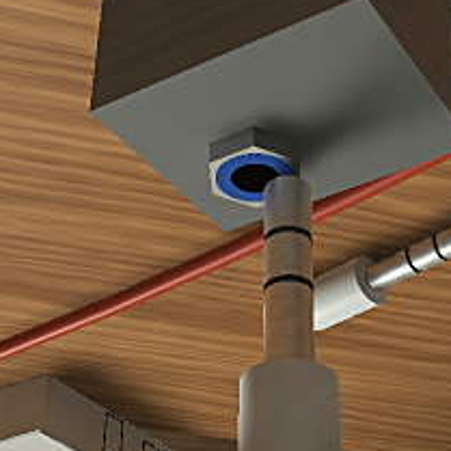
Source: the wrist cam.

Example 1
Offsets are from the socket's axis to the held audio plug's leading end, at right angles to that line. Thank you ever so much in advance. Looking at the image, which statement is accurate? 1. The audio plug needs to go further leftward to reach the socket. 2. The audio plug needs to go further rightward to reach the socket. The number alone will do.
1

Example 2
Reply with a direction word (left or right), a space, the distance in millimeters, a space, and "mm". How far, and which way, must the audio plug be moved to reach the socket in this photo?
left 4.4 mm
